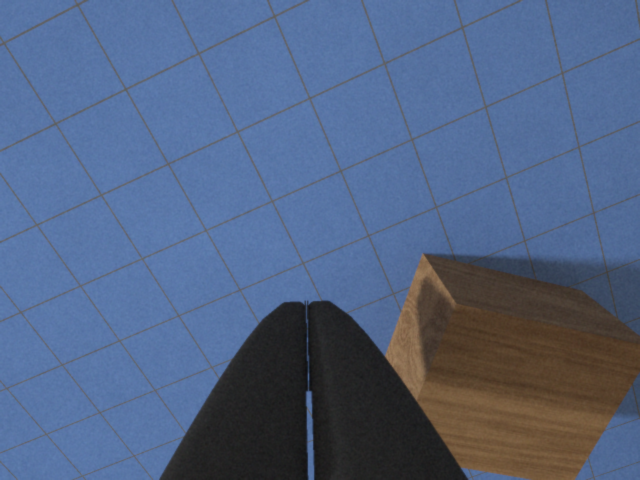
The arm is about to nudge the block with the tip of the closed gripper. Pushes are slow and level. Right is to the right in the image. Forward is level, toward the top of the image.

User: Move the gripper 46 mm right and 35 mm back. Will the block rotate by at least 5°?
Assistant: Yes
